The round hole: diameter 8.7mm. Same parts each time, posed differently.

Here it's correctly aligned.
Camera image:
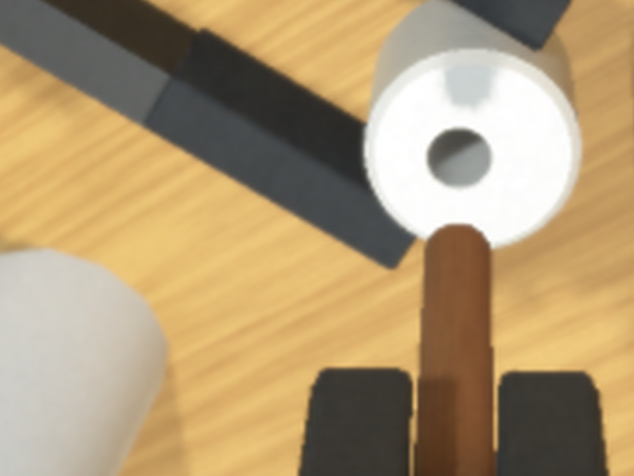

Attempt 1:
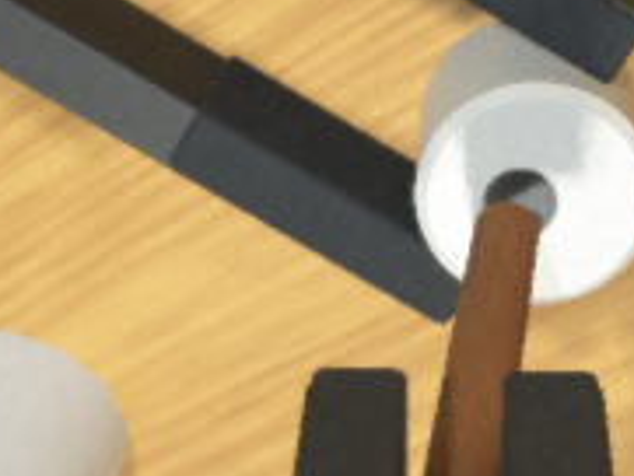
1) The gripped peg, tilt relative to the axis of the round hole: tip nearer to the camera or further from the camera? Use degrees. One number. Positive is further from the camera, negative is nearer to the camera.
-3
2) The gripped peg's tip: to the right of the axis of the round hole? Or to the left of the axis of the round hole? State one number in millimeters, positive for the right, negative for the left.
-1.9
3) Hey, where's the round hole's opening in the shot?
x=521, y=204

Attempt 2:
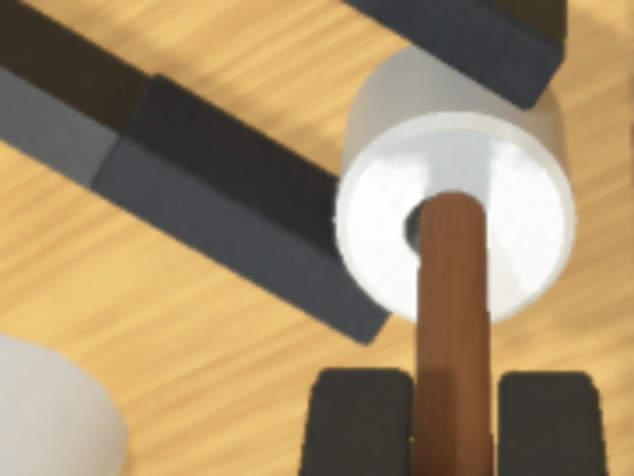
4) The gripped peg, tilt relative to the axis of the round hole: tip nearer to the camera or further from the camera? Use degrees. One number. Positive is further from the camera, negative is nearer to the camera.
-3
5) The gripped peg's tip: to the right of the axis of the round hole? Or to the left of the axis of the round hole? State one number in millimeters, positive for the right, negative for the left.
1.5
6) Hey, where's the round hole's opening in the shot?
x=440, y=231

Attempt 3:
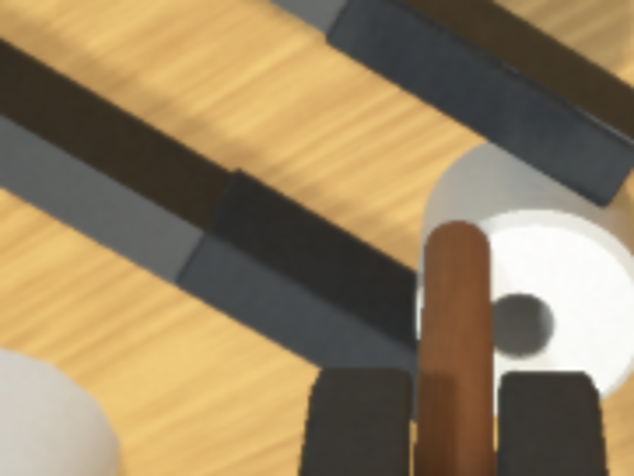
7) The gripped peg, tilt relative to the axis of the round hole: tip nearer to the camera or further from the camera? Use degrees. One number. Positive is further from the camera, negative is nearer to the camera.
0
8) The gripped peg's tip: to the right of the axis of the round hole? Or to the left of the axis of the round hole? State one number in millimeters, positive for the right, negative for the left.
-7.3
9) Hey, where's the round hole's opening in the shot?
x=519, y=326

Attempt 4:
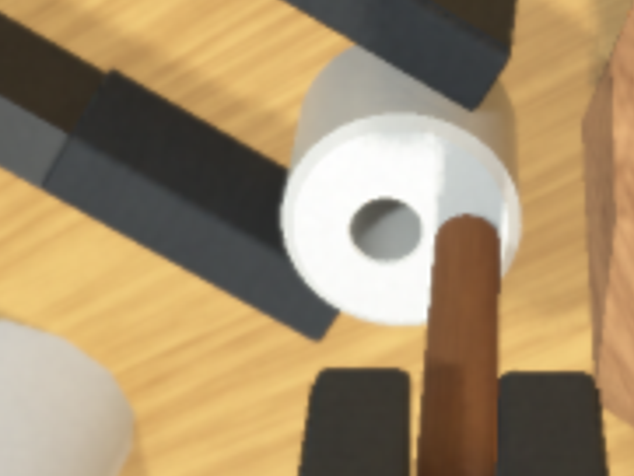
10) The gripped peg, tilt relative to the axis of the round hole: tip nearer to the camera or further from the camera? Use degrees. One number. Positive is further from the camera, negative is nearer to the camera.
2
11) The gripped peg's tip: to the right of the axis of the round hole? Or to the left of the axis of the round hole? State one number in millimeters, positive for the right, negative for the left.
9.7
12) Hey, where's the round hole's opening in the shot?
x=386, y=231
